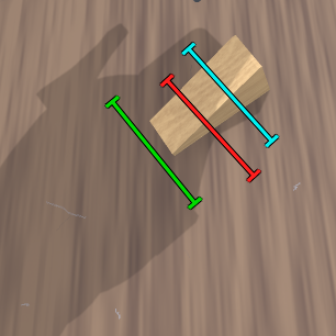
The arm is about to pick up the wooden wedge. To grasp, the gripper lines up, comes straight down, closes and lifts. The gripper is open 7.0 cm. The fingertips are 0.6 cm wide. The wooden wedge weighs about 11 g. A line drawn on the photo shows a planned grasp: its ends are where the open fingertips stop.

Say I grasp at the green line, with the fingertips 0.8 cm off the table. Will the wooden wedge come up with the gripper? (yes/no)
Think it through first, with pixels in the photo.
Open fingertips: [112, 101] and [194, 203]
Way in: clear.
Between the pads: nothing. They close 1.5 cm to the side of it.
Answer: no
